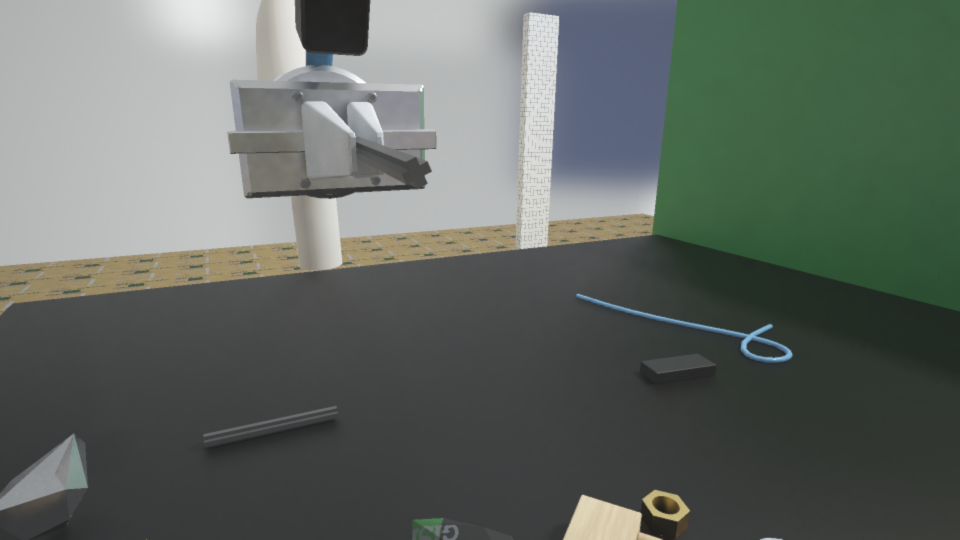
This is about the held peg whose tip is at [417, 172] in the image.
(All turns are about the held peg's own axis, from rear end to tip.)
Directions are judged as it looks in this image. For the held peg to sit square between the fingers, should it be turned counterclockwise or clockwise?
clockwise
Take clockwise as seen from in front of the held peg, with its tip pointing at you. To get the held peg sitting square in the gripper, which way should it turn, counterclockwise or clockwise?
clockwise
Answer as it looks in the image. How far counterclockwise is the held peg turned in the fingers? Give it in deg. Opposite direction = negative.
23
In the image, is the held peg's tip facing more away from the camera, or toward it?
toward
